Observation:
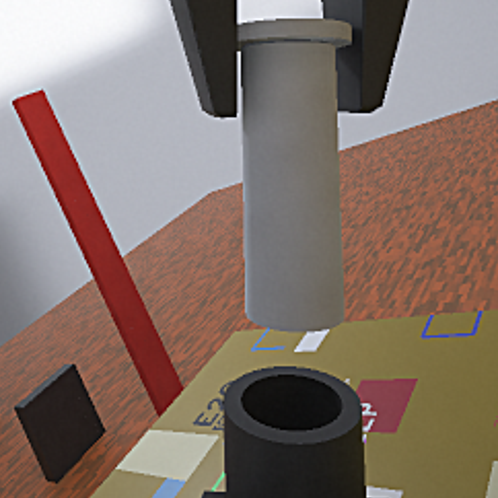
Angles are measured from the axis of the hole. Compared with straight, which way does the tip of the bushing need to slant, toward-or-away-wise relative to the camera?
Away from the camera
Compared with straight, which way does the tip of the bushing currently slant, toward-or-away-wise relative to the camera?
Toward the camera
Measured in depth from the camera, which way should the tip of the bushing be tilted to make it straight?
Away from the camera
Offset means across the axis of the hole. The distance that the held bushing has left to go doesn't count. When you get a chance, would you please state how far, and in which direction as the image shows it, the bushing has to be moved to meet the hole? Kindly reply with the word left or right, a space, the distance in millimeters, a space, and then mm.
left 0.8 mm
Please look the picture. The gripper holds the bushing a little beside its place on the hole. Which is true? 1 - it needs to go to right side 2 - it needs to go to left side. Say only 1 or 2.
2
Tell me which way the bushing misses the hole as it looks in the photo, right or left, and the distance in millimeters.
Right, 0.8 millimeters
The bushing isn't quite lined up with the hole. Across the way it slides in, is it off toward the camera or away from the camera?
toward
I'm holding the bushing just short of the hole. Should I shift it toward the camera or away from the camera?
I should shift it away from the camera.
